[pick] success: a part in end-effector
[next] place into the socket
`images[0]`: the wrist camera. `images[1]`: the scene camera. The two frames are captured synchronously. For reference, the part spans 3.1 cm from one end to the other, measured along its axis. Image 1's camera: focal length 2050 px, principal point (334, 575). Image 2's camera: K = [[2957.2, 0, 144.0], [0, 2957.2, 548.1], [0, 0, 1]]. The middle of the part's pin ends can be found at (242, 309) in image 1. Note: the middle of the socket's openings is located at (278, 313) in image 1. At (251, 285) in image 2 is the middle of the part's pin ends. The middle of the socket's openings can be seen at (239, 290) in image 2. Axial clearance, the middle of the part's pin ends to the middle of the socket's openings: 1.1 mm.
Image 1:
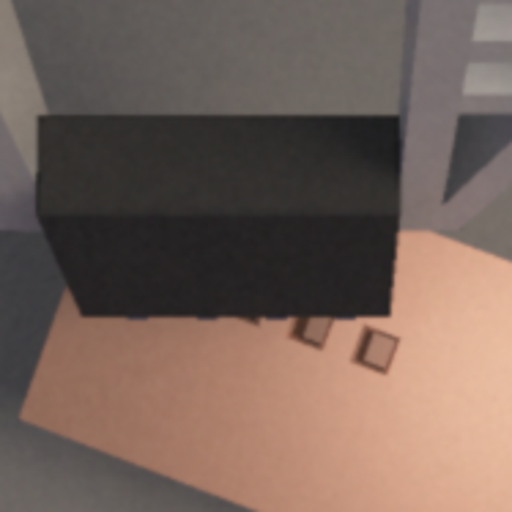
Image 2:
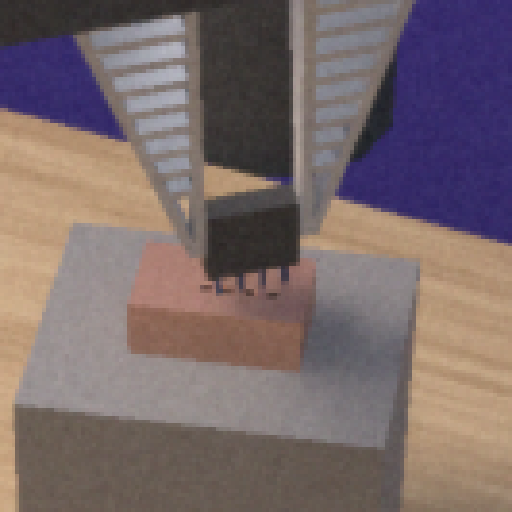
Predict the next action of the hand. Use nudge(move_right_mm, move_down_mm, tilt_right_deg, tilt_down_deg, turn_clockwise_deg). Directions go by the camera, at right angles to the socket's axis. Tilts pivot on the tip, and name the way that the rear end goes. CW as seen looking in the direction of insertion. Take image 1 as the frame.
nudge(2.6, 0.2, -5, 14, 22)
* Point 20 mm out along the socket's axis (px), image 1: (241, 303)
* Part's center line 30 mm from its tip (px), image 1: (219, 168)
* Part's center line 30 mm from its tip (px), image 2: (248, 204)
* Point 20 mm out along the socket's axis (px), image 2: (241, 220)
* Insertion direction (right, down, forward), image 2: [0.00, 0.72, 0.69]
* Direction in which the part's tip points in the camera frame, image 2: [0.05, 0.52, 0.85]
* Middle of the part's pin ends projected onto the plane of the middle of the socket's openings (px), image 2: (251, 289)
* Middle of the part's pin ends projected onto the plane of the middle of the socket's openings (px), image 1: (244, 310)
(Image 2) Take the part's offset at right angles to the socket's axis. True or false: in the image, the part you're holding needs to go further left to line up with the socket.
True
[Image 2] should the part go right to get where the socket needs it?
no
